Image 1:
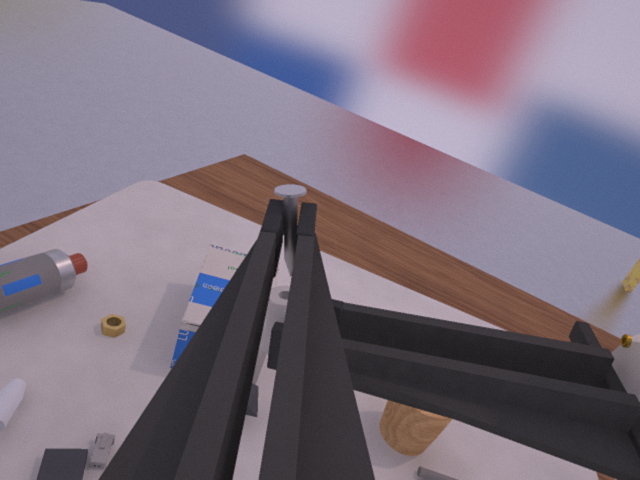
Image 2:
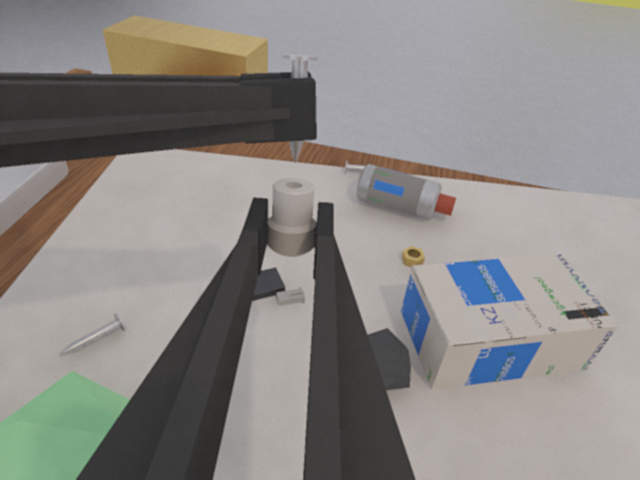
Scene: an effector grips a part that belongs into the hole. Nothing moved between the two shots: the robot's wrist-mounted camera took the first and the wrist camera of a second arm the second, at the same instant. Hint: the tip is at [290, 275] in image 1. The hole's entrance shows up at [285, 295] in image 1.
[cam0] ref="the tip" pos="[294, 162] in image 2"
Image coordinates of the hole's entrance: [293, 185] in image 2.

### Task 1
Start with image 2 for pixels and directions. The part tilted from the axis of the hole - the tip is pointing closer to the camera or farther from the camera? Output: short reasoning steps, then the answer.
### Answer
Tip at [294, 162]
30 mm back along its center line: [300, 65]
If it were straight, that would be at [299, 66]
The difference has a component of 1.2 px farther from the camera
At about 0.5 px/mm, that's 1.2 / 0.5 = 2.4 mm
Its rear end leans asin(2.4 / 30) = 5° that way, so its tip points closer to the camera
Final answer: Closer

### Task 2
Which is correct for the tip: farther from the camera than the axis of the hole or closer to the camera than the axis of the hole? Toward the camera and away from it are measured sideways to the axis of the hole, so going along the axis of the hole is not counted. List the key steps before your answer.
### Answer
Image 2: tip at [294, 162], hole at [293, 185]
Image 1: tip at [290, 275], hole at [285, 295]
Let g be the gap along the axis, d the offset away from image 2's camera, and s the offset to the right in image 2
s ≈ 0.1 mm
In image 2 it looks 7.3 mm out along the axis: 0.93 g + 0.37 d = 7.3
In image 1 it looks 1.3 mm across the axis (right is positive): -0.99 d + 0.15 s = 1.3
Solving: g = 8.4 mm, d = -1.3 mm
Final answer: Closer

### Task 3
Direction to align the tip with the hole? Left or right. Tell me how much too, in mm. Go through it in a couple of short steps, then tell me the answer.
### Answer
Tip at [294, 162], hole at [293, 185]
Gap along the axis ≈ 8.3 mm
Pushed straight in, it lands at [293, 186]
Its miss has a component of 0.3 px right
Scale that way ≈ 2.99 px/mm
Offset = 0.3 / 2.99 = 0.1 mm
Final answer: Left, 0.1 mm
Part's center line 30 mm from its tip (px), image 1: [290, 197]
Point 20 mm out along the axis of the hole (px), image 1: [289, 246]
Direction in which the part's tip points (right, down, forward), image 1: [-0.02, 0.91, 0.42]
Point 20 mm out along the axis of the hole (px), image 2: [296, 126]
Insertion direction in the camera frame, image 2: [-0.06, 0.88, 0.46]
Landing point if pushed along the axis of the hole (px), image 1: [289, 295]
